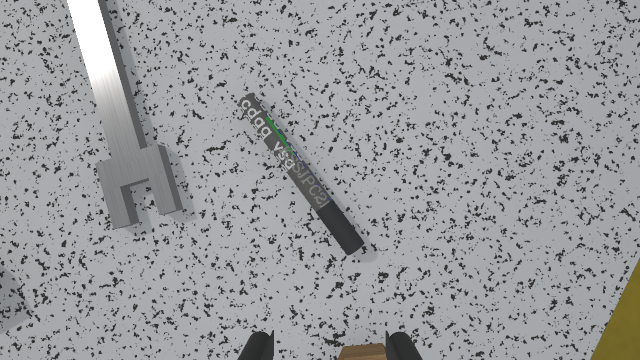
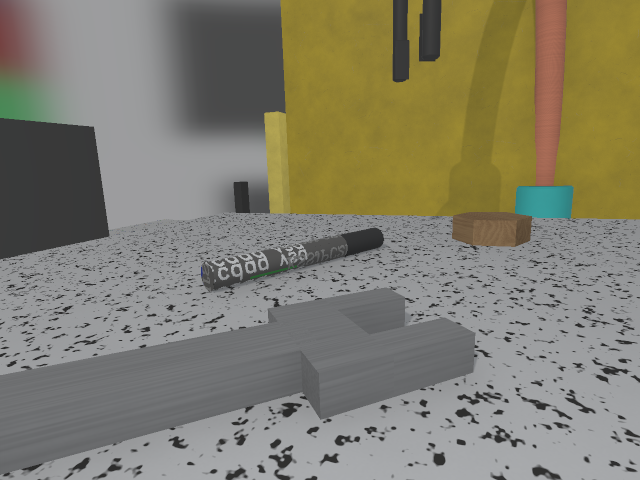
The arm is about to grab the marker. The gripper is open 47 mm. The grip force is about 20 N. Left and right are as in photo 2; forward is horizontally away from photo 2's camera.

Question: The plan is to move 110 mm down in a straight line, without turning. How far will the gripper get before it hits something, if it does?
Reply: All the way
